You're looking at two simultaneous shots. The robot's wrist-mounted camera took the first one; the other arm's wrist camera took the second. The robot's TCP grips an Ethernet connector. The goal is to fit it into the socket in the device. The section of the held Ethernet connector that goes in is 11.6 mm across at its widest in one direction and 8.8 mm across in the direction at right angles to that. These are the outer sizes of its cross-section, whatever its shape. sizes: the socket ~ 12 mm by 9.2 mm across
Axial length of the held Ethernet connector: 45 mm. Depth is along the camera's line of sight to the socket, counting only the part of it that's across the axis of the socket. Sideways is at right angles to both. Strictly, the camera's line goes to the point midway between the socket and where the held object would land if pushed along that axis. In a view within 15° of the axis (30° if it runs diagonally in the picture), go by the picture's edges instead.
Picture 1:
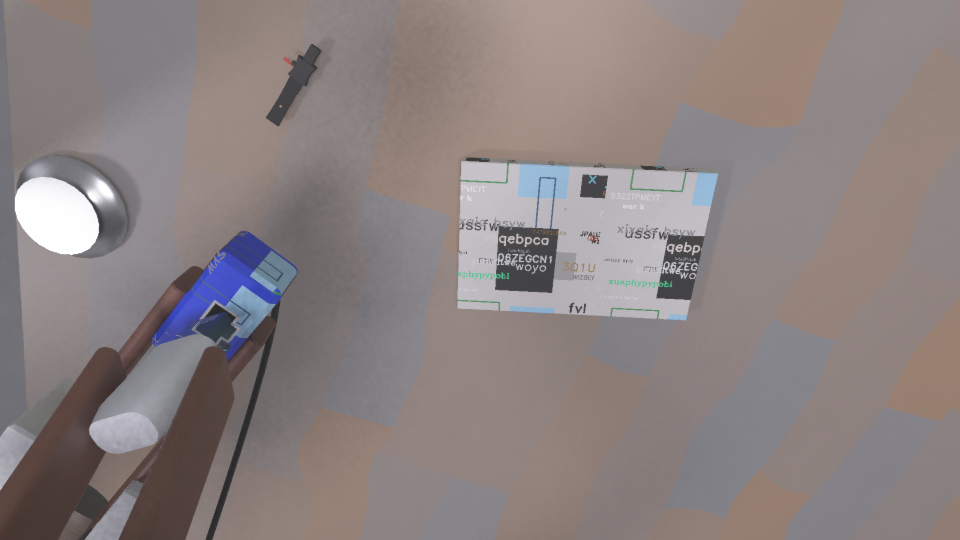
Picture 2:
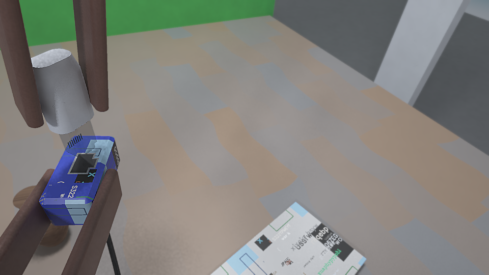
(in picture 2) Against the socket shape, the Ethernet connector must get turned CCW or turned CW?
CCW

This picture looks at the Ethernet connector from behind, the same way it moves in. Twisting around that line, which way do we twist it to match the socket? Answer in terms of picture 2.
Counterclockwise.

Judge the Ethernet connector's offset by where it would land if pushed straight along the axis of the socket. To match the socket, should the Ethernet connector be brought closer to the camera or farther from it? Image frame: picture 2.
Closer

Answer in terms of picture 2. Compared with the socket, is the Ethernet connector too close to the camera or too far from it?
Too far

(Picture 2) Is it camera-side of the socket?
No.

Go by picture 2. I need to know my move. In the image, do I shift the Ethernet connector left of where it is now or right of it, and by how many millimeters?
Left of it, 2.2 mm

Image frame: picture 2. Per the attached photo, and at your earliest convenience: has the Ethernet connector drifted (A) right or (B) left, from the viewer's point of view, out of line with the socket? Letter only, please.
A
